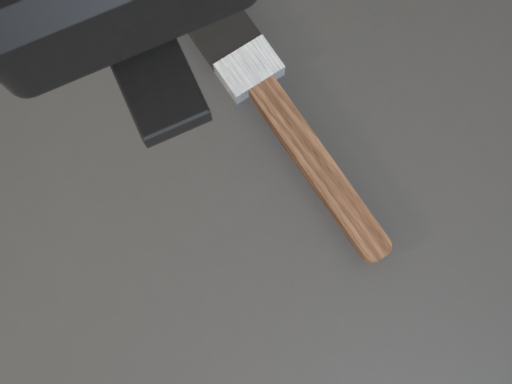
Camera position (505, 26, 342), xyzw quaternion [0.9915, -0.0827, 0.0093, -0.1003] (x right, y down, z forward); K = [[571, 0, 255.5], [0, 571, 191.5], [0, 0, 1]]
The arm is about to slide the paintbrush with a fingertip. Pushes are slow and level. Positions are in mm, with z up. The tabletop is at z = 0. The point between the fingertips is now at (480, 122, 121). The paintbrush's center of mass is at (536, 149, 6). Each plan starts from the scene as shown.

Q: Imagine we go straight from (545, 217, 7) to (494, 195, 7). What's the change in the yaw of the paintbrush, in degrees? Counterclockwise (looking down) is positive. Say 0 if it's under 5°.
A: 20

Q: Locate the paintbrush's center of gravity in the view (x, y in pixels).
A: (271, 101)

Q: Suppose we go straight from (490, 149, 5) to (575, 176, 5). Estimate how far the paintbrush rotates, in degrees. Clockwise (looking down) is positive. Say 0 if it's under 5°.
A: 34

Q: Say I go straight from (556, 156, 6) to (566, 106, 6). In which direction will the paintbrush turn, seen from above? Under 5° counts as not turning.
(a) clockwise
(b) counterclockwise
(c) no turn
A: c

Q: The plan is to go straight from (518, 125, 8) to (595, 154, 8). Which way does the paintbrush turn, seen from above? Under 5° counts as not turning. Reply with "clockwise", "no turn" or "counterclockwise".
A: counterclockwise

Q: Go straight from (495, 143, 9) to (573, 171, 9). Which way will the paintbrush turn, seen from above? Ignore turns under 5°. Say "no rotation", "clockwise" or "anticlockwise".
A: clockwise

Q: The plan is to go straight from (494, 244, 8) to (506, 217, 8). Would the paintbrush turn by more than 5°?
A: No
